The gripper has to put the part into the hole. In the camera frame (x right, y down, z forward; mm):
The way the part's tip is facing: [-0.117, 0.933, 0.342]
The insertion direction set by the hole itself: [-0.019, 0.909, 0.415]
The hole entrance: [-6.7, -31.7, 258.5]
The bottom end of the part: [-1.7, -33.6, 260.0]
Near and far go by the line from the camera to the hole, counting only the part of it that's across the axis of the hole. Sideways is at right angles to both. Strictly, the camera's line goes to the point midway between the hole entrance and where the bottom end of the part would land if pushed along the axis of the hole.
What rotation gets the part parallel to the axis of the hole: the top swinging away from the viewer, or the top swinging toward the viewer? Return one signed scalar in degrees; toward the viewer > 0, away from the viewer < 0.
+4
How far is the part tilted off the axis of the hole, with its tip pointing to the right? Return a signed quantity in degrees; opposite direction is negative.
-6
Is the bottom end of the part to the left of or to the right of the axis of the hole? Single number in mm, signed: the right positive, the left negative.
+5.0
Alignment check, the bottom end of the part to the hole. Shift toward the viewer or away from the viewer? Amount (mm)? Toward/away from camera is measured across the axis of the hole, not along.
toward, 2.1 mm
